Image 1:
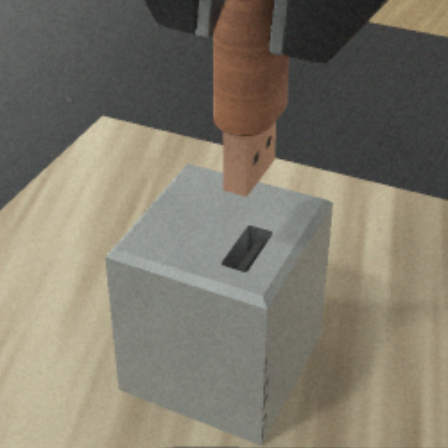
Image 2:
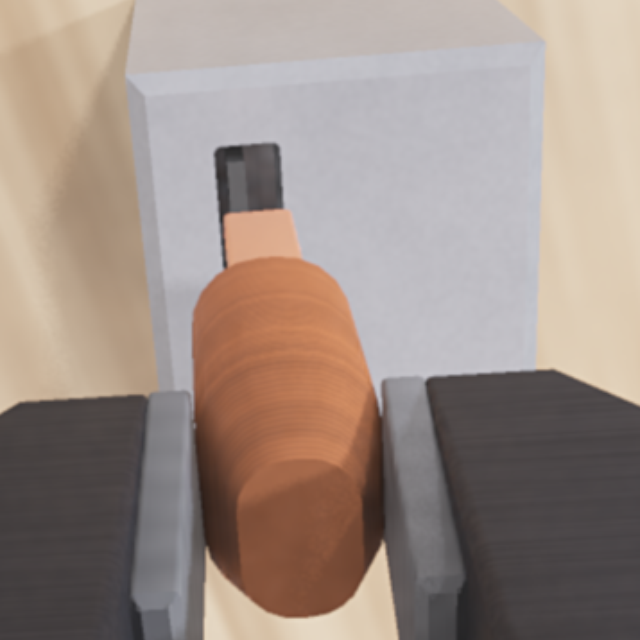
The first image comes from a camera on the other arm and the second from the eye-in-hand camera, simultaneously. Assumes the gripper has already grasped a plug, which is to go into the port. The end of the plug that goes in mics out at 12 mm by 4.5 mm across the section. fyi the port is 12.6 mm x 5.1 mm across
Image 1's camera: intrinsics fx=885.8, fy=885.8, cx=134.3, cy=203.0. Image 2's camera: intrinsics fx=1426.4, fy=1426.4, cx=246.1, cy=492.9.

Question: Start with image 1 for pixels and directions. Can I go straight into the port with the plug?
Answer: Yes. It's lined up and straight, so push it straight in.
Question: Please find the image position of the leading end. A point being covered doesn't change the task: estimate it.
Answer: (249, 175)
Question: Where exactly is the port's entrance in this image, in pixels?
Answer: (247, 248)
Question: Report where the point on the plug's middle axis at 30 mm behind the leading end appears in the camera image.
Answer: (252, 10)
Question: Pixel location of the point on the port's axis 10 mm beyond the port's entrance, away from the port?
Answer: (248, 203)
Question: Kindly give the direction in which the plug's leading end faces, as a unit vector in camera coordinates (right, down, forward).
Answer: [0.06, 0.80, 0.60]
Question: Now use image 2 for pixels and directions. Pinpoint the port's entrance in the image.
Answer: (252, 224)
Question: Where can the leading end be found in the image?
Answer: (263, 295)
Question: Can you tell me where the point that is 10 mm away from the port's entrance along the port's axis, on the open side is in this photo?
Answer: (258, 267)
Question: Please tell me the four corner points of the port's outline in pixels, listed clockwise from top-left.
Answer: (212, 146), (280, 141), (289, 298), (225, 303)
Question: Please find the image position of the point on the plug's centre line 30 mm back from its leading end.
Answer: (296, 508)
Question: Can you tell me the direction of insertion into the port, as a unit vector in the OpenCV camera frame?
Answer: [-0.04, -0.47, 0.88]
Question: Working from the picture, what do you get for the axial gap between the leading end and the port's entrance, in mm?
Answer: 15.9 mm
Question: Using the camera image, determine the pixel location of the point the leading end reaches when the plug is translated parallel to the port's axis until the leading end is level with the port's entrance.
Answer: (252, 224)
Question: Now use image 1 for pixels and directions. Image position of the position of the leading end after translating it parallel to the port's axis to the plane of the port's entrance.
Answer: (247, 248)
